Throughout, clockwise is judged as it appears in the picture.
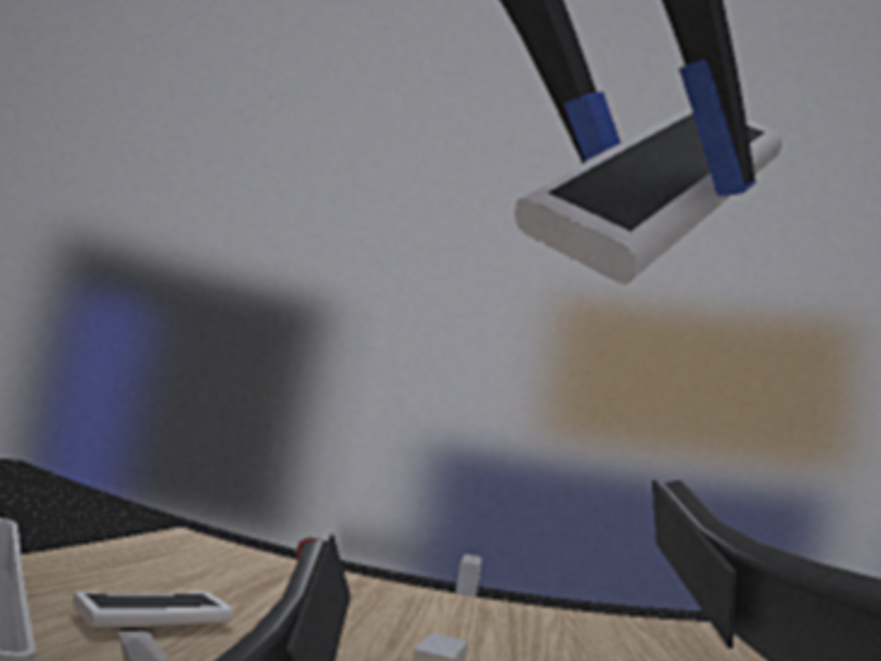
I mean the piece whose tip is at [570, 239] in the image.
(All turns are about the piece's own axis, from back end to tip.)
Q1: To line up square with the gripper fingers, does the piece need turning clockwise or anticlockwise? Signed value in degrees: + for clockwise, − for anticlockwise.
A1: -31
